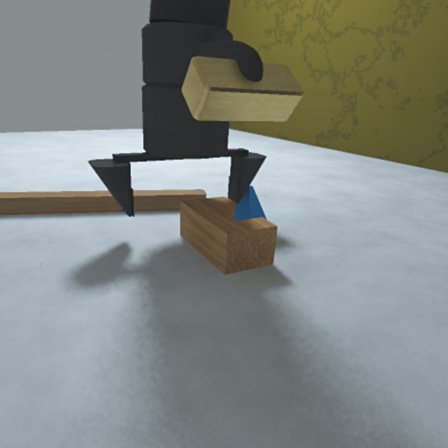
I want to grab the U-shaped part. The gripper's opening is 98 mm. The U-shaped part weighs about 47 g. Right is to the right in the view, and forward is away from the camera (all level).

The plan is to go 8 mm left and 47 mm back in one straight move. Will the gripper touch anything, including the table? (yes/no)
yes
